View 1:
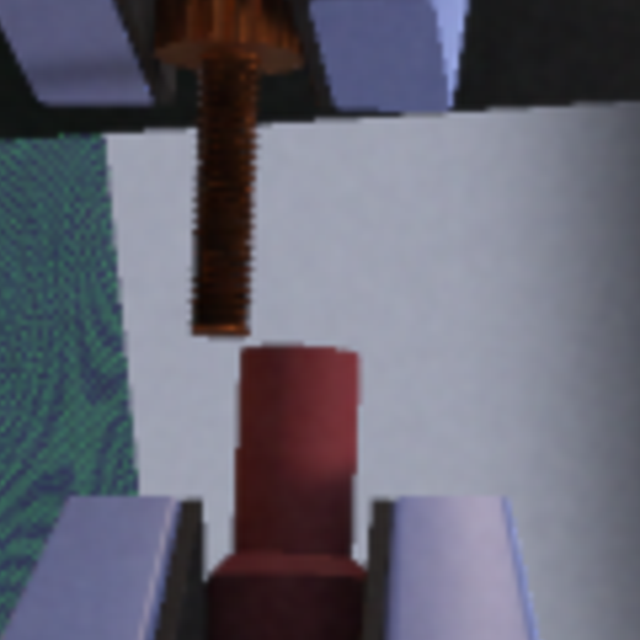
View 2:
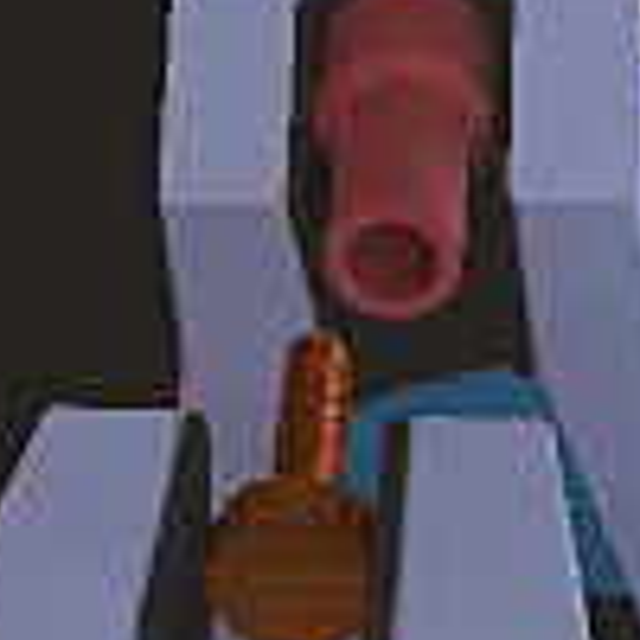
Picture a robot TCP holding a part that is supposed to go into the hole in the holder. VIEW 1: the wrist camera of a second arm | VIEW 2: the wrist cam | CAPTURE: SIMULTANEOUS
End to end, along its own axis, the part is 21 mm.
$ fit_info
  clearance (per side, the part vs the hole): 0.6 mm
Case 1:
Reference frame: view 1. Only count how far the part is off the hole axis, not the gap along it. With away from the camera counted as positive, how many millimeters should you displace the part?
6.0 mm
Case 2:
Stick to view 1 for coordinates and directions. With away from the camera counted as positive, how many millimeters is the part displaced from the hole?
-6.0 mm
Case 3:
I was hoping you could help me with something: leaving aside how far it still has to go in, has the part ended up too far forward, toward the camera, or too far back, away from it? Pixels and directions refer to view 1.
forward
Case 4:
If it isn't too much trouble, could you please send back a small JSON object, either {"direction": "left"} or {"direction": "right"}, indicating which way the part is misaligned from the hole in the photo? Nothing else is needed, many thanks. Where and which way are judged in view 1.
{"direction": "left"}
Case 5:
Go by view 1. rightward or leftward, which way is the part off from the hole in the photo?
leftward
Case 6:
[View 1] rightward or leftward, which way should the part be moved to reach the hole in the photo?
rightward
